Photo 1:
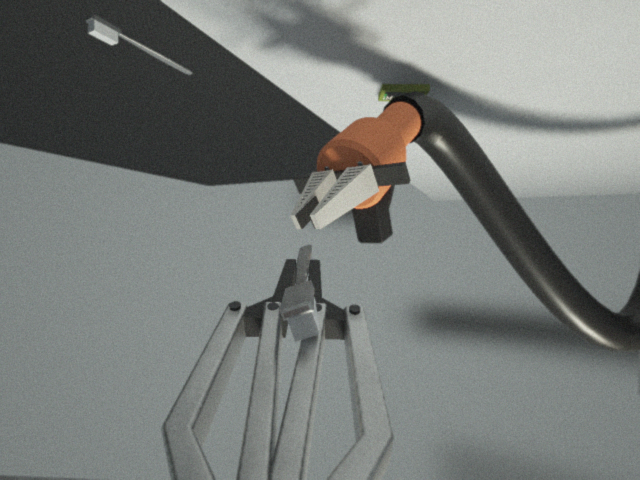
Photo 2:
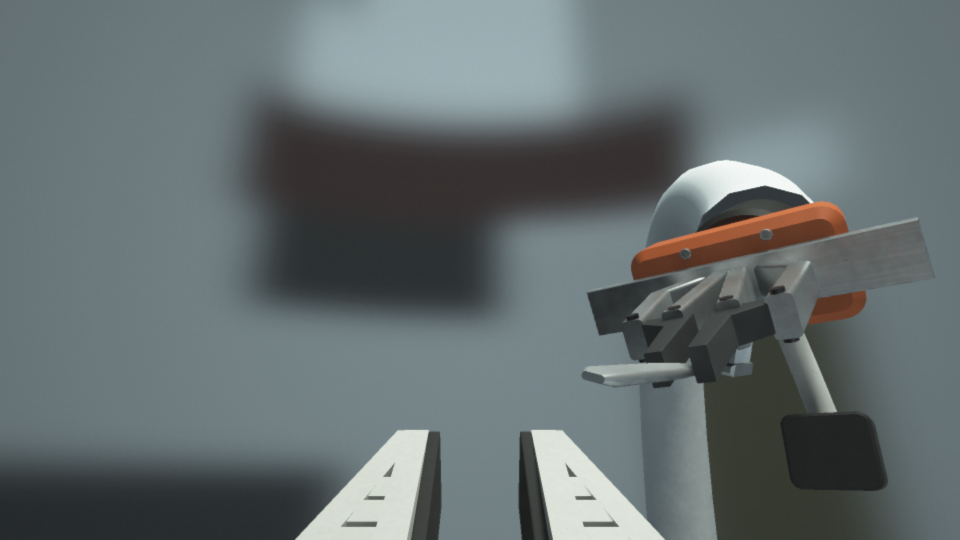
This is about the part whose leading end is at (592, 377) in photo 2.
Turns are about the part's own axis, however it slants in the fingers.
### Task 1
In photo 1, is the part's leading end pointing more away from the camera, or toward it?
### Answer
away
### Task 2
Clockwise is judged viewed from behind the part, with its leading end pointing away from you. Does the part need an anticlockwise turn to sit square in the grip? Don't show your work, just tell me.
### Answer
no
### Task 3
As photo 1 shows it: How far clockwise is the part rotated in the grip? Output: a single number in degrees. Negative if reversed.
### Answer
-20
